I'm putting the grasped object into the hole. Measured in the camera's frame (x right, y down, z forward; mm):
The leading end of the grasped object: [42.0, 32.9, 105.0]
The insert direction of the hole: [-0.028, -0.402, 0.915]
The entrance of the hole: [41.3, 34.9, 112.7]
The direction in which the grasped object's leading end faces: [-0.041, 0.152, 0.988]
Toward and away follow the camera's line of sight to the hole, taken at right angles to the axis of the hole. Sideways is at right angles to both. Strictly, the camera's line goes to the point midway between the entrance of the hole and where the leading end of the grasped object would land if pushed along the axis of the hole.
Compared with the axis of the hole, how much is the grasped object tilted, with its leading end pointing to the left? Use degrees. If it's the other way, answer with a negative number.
17
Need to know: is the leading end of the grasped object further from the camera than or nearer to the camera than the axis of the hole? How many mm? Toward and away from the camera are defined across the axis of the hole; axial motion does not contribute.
4.0 mm nearer
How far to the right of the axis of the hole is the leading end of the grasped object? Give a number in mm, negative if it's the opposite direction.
2.9
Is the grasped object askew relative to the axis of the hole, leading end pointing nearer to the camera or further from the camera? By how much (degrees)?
28° further
